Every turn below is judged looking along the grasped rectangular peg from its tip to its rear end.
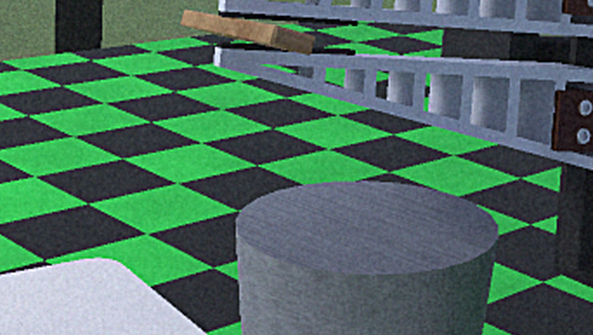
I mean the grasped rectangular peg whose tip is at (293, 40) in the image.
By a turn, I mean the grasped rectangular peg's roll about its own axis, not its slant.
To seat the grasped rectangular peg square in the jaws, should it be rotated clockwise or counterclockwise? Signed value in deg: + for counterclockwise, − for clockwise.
12
